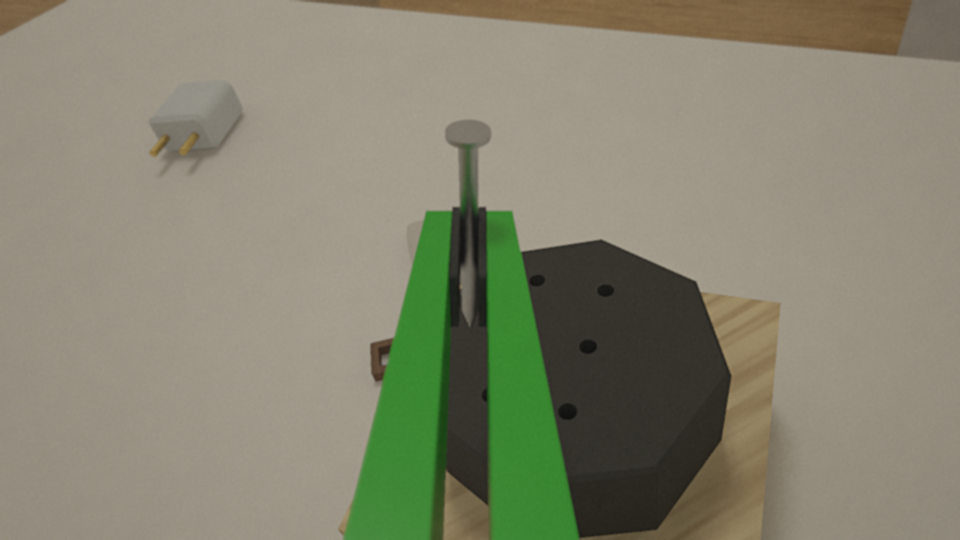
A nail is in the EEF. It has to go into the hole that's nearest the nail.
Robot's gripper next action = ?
Swing the nail's back end 11° left, pivoting on its tip. Move the nail 1 mm toward the camera. Then push it straight in.
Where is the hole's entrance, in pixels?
(490, 394)
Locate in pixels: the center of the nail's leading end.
(470, 326)
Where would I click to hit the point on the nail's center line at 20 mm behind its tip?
(469, 247)
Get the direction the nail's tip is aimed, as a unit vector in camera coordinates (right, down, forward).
[0.00, 0.74, 0.67]
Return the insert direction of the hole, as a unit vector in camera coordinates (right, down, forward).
[0.18, 0.69, 0.70]
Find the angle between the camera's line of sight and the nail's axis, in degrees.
43
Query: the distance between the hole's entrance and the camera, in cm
14.4 cm
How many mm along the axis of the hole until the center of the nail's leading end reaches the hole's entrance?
23 mm
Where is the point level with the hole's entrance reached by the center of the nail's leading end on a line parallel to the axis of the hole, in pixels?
(490, 392)
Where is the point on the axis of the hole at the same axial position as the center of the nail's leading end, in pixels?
(470, 328)
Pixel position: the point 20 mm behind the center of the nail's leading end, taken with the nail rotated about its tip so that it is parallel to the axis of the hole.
(448, 252)
